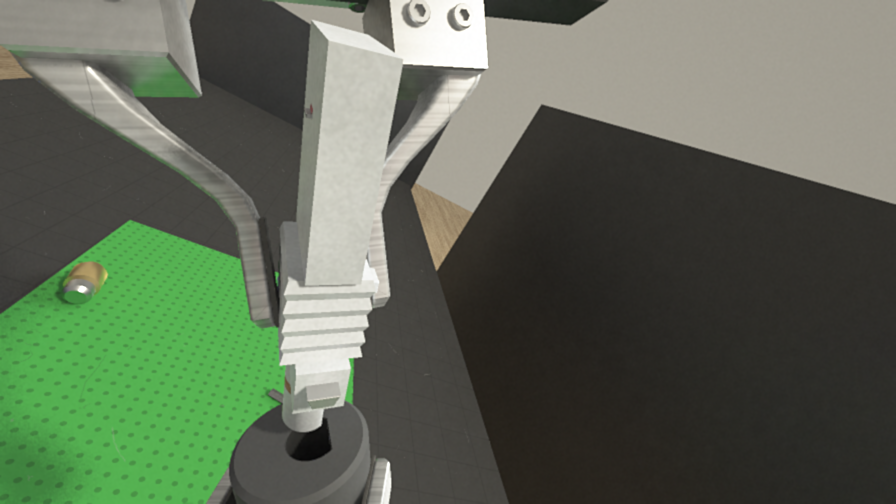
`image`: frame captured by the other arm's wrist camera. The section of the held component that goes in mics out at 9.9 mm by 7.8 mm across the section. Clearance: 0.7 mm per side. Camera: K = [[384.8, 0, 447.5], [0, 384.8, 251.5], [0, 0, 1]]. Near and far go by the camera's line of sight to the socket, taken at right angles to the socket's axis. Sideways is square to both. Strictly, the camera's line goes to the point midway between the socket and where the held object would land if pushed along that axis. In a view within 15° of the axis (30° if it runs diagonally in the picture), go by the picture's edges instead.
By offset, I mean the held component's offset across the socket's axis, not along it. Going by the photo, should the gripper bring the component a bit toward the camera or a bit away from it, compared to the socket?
A bit toward the camera, 3.3 mm.

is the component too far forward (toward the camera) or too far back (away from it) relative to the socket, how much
too far back, 3.3 mm

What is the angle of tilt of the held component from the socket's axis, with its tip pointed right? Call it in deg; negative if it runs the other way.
-9

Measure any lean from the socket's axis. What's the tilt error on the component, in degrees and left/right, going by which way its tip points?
9° left

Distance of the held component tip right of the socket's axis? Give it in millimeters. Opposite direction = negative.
-0.6

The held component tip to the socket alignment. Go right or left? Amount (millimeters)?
Right, 0.6 mm

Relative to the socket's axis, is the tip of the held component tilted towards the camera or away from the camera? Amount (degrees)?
Away, 11°

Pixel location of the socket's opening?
(312, 437)

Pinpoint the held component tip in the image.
(305, 412)

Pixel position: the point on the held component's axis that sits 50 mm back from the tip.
(329, 219)

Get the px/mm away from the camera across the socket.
3.6

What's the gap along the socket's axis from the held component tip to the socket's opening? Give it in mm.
4.7 mm

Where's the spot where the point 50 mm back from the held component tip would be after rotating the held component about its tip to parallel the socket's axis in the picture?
(271, 198)

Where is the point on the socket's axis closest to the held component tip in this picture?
(310, 422)

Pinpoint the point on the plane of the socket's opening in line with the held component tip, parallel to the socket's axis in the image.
(308, 427)
